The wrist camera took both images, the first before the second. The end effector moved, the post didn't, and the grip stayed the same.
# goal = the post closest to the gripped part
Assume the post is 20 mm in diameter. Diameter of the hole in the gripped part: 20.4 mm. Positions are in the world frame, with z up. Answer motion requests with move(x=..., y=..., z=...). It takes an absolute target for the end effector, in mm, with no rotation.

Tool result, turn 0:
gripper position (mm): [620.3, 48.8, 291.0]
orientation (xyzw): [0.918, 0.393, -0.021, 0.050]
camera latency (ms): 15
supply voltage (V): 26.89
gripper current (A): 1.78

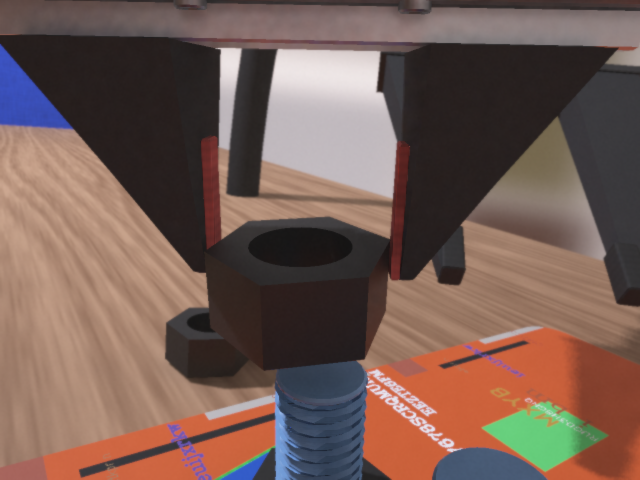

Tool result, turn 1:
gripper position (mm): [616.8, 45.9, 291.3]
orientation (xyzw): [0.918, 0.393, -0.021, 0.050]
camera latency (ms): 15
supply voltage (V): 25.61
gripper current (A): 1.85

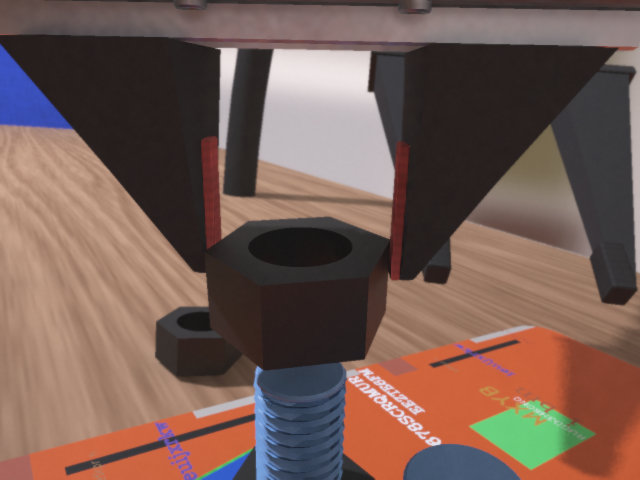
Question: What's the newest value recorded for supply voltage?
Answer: 25.61 V
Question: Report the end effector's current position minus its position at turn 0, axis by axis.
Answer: [-3.5, -2.9, 0.3]
